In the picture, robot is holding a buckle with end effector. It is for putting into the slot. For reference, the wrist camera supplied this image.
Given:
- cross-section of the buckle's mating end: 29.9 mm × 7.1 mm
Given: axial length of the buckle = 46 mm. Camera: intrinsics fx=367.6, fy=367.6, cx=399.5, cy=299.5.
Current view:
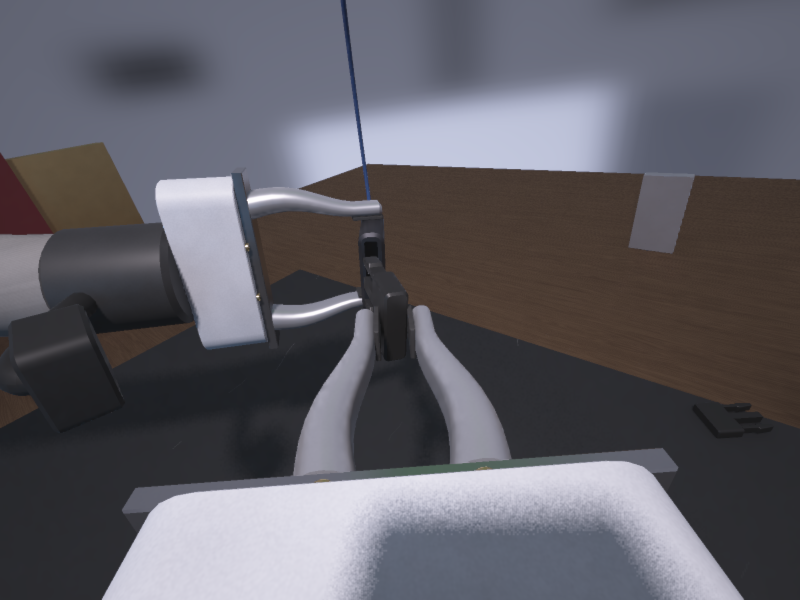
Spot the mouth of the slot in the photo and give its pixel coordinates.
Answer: x=372, y=265
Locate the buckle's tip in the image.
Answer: x=370, y=280
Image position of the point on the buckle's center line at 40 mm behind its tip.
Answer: x=392, y=321
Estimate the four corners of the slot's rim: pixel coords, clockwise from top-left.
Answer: x=363, y=241, x=377, y=241, x=379, y=288, x=366, y=288
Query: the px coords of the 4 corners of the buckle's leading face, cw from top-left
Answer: x=362, y=257, x=376, y=256, x=377, y=302, x=364, y=304
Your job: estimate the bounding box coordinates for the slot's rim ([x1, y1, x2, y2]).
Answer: [363, 241, 379, 288]
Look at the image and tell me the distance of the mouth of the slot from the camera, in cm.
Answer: 22.0 cm
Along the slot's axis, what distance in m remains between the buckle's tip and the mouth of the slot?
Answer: 0.0299 m
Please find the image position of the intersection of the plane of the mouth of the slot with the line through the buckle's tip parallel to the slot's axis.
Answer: x=371, y=258
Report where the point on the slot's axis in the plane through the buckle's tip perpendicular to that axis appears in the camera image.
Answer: x=371, y=288
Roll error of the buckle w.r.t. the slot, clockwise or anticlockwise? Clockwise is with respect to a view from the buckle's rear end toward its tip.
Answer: Clockwise
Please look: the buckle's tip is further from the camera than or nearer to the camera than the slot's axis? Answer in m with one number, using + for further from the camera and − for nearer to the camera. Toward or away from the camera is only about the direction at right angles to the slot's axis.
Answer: -0.0045
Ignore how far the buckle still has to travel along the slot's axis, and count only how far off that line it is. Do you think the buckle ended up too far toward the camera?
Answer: Yes
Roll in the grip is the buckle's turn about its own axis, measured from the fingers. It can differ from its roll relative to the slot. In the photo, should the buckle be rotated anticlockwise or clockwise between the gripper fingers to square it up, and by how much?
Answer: It should be rotated 4° anticlockwise between the fingers.
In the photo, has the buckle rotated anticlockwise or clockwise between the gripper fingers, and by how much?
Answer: It has rotated 4° clockwise between the fingers.
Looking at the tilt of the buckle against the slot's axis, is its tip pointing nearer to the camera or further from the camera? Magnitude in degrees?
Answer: 0 degrees
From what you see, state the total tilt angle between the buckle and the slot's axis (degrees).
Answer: 15 degrees
